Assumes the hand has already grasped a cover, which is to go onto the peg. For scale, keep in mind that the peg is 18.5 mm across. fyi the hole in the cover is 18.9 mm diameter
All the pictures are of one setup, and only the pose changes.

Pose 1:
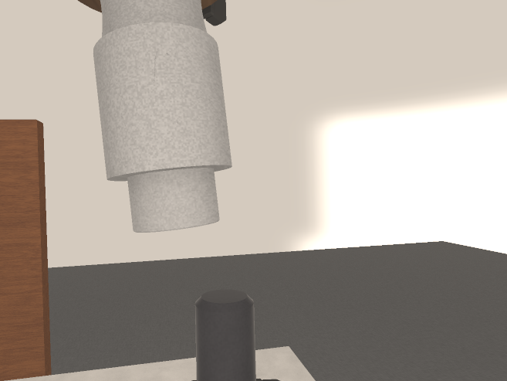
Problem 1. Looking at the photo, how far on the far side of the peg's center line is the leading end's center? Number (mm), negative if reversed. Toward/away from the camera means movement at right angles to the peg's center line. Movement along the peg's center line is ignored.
-14.7

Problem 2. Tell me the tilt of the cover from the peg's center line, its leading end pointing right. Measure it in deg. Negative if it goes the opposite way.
+5
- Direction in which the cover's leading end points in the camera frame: [0.12, 0.99, -0.02]

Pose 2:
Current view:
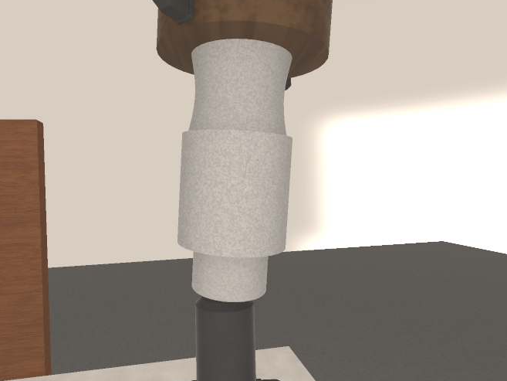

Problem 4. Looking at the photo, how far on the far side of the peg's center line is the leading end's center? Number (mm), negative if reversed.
-1.1

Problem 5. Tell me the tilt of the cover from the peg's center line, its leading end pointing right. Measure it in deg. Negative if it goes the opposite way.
-4
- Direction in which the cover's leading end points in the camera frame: [-0.05, 1.00, 0.06]

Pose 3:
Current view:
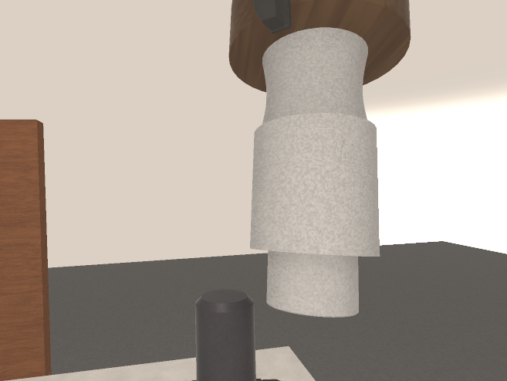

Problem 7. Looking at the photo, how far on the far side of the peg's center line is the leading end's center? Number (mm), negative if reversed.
-14.2

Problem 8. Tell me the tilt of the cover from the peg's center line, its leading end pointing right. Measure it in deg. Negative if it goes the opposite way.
-4
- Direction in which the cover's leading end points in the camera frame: [-0.05, 0.99, -0.16]

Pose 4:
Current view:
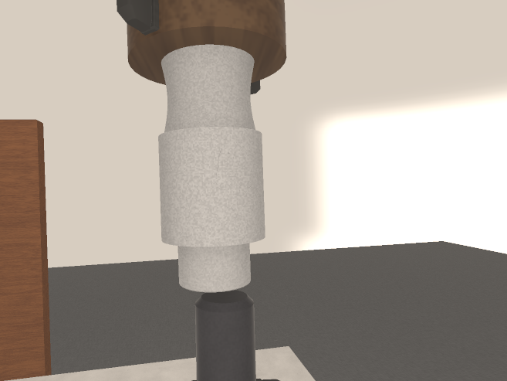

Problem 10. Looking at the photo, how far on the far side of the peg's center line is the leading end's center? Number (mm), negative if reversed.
+2.3

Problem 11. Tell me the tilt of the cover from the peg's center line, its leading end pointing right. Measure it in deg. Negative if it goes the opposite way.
0
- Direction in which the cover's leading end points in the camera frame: [0.03, 1.00, 0.00]
